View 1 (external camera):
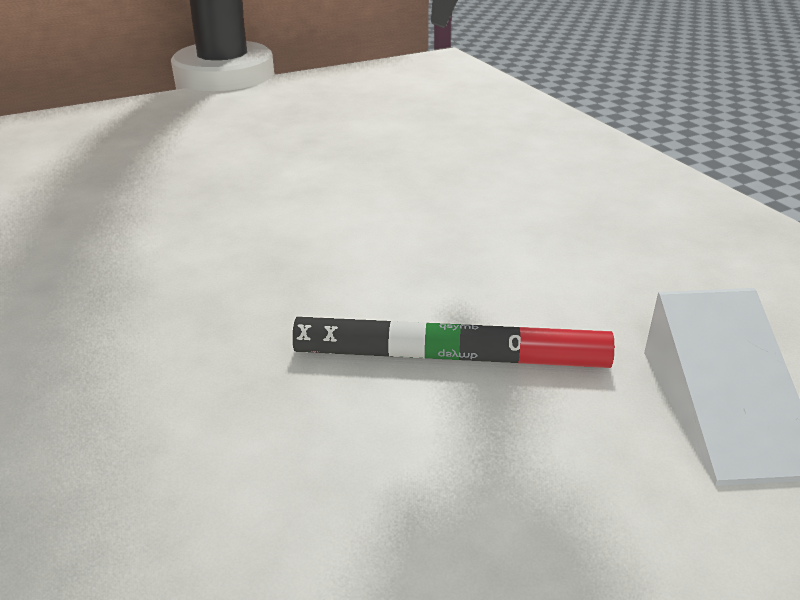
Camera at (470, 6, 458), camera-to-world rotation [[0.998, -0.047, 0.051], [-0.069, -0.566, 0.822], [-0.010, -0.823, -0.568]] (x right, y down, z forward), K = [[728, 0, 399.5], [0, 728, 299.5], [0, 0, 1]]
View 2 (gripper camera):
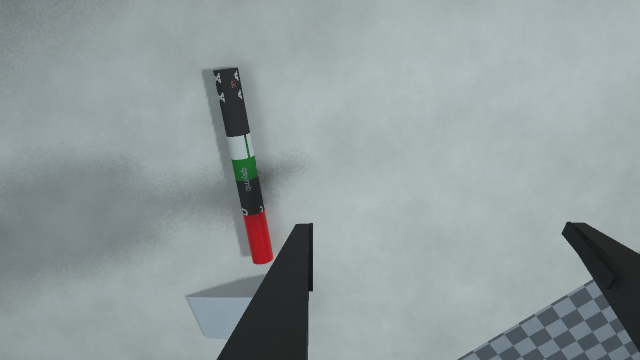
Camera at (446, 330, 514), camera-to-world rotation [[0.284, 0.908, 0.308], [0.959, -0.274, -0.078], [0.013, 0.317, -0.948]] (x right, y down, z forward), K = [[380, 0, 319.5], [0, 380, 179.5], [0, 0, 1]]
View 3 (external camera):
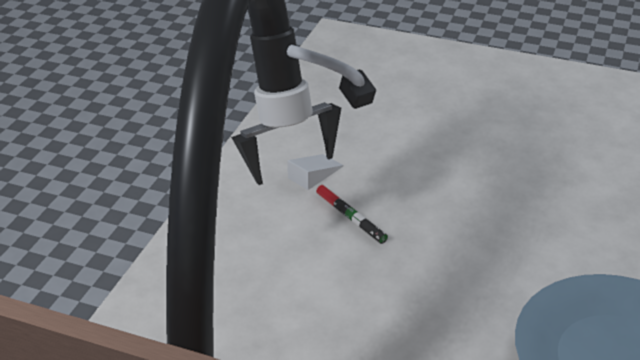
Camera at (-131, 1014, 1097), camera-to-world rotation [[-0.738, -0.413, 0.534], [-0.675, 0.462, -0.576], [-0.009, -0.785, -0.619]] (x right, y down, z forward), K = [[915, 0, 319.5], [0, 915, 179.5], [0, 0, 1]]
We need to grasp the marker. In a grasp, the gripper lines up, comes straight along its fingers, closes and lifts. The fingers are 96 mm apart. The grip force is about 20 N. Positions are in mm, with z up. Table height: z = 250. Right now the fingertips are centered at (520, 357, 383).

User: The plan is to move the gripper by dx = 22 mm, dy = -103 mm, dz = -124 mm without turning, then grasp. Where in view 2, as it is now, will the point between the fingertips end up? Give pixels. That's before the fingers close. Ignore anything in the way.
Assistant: (253, 216)

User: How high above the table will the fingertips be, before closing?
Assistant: 9 mm

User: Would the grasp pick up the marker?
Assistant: Yes

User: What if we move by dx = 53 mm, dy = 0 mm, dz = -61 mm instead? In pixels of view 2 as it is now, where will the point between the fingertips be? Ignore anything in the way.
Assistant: (423, 261)

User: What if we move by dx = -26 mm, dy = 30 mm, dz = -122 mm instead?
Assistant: (419, 100)

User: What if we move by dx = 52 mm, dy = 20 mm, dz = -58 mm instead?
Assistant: (459, 254)

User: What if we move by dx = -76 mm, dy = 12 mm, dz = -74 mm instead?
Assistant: (387, 26)

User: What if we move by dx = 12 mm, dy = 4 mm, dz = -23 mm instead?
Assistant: (435, 226)

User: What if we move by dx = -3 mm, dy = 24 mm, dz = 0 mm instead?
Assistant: (500, 204)

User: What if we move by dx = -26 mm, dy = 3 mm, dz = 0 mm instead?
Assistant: (432, 163)
